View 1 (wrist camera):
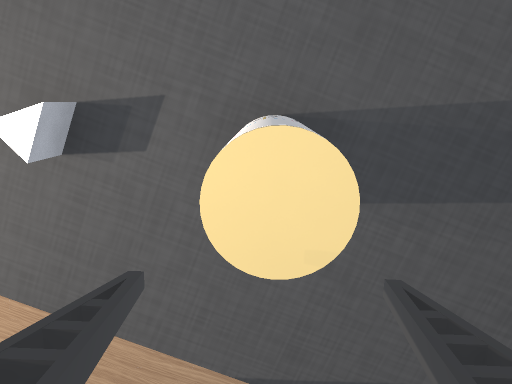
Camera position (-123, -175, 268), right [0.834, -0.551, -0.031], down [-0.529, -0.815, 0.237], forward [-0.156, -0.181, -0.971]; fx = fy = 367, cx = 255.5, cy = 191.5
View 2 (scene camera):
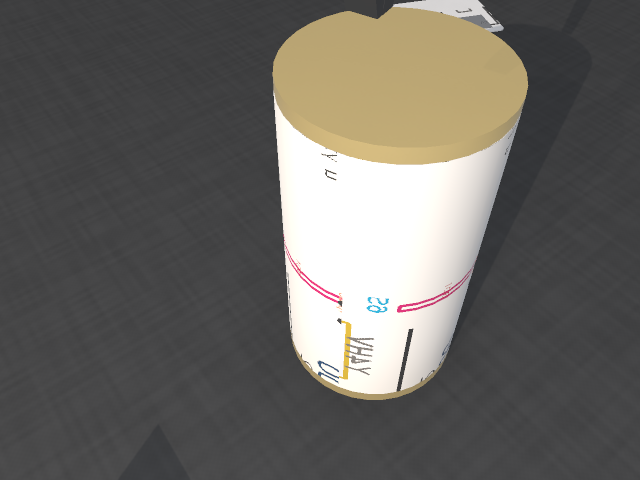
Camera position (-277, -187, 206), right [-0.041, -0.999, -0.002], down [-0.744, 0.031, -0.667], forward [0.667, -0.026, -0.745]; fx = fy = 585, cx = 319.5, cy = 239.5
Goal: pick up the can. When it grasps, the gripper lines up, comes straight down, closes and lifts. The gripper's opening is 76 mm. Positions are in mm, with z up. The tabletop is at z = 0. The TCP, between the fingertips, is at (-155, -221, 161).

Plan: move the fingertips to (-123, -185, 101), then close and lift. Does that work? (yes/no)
no

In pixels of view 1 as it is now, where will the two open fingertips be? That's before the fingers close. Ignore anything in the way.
(196, 119) and (366, 123)

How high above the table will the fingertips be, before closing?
101 mm

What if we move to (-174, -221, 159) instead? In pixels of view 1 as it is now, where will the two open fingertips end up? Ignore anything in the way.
(100, 305) and (328, 313)

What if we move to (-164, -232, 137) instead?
(161, 284) and (356, 291)

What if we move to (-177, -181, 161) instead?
(9, 213) and (254, 220)

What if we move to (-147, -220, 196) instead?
(119, 328) and (461, 340)

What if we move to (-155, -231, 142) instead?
(176, 274) and (379, 281)

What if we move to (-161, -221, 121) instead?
(164, 241) and (342, 247)

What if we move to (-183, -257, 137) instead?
(162, 353) and (346, 360)

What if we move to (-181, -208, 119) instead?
(111, 240) and (285, 246)
